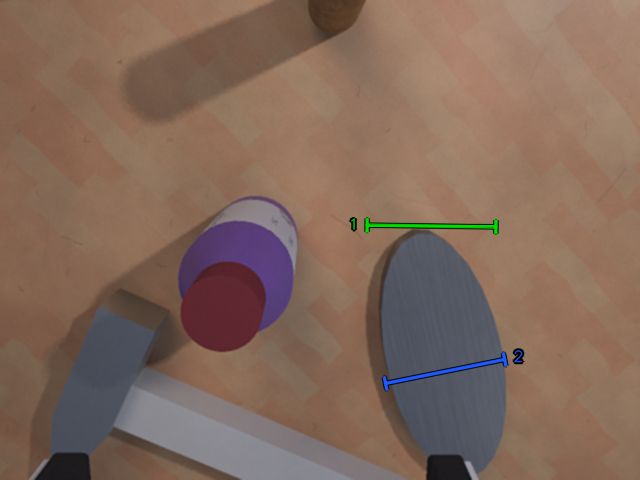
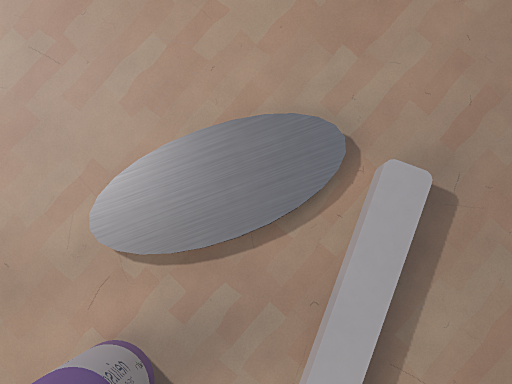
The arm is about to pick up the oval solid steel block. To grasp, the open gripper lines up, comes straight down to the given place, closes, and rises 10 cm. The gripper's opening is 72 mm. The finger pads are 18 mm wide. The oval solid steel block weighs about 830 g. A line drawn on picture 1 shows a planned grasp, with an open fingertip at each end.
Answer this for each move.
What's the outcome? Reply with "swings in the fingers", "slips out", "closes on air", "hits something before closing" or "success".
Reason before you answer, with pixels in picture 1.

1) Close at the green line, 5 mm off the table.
Open fingertips: [367, 225] and [495, 226]
Way in: clear.
The fingers overlap it by 8 mm from their tips.
They meet a corner or a slope.
That's too steep for friction to hold.
Answer: slips out
